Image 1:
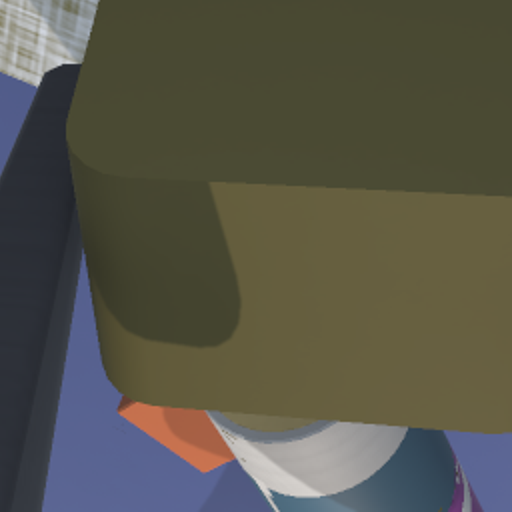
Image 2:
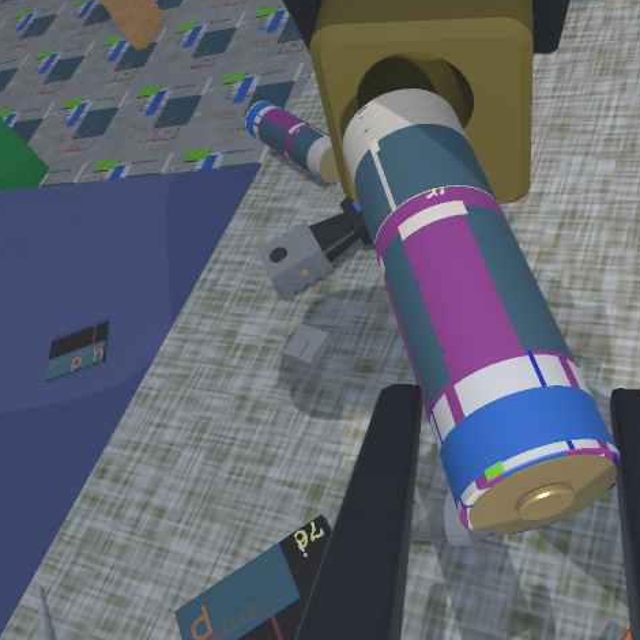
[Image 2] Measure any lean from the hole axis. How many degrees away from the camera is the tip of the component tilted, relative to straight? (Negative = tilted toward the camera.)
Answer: 4°
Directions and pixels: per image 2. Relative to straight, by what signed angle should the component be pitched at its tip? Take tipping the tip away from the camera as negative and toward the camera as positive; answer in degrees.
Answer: +4°
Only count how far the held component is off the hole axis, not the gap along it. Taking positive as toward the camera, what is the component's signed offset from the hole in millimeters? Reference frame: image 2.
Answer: -0.6 mm
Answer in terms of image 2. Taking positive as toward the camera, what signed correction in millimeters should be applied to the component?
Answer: +0.6 mm
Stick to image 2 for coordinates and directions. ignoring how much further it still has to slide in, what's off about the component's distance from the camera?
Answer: it's too far
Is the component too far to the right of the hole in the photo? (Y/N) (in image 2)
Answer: N
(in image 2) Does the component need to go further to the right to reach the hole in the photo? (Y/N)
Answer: Y
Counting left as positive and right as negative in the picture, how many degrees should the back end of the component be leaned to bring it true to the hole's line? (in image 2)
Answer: 19°
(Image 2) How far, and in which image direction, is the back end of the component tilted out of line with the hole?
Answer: 19° to the right
